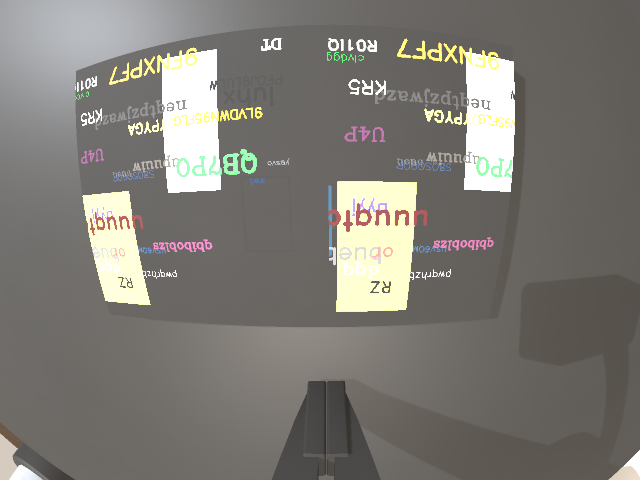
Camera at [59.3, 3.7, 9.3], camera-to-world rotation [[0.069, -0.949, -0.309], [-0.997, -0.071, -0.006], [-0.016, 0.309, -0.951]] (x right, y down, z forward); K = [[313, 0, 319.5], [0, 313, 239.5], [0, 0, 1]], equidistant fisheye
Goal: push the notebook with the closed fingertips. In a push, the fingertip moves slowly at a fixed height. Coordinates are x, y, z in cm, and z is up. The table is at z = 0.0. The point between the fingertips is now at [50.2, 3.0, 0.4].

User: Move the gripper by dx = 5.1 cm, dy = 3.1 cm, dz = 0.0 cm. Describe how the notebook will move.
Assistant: It slides, and turns clockwise by about 10° (seen from above).
